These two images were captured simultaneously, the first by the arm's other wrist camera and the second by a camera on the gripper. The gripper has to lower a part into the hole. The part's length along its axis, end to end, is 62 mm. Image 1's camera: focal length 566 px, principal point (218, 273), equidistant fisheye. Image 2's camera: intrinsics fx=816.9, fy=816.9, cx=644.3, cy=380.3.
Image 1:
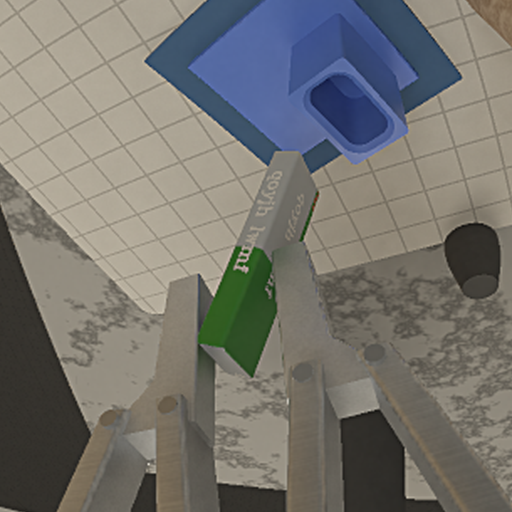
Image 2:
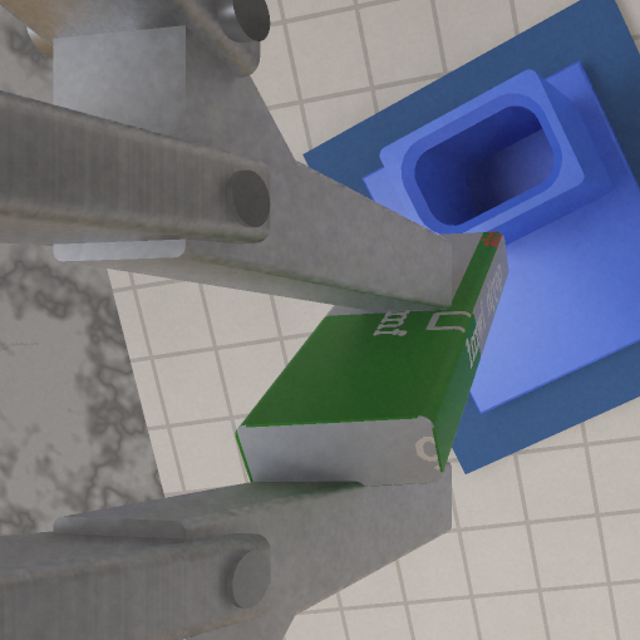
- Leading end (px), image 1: (297, 173)
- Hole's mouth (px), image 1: (349, 114)
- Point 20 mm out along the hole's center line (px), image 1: (352, 150)
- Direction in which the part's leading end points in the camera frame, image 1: [0.36, -0.85, 0.39]
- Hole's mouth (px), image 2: (480, 165)
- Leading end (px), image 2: (446, 257)
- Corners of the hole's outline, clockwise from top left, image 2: (401, 160), (524, 94), (560, 171), (438, 234)
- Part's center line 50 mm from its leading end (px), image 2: (369, 400)
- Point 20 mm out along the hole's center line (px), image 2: (444, 156)
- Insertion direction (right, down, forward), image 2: [0.12, -0.17, 0.98]
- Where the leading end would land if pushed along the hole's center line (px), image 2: (489, 254)
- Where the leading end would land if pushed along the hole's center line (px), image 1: (299, 127)
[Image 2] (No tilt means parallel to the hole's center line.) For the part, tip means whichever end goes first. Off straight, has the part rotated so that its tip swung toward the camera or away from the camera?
Away from the camera
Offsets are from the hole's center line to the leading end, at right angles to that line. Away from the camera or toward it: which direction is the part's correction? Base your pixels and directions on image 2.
Away from the camera.
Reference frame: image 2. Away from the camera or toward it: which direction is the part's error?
Toward the camera.
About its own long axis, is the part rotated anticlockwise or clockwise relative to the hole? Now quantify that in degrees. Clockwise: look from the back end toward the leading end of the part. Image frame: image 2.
Clockwise, 23.9°
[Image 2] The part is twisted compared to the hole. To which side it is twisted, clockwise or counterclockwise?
Clockwise
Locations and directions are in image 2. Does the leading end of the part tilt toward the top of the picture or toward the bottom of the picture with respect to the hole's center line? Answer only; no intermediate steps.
Up
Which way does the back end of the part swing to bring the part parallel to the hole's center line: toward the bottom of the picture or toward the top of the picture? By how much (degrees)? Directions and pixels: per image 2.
Up, 17.2°
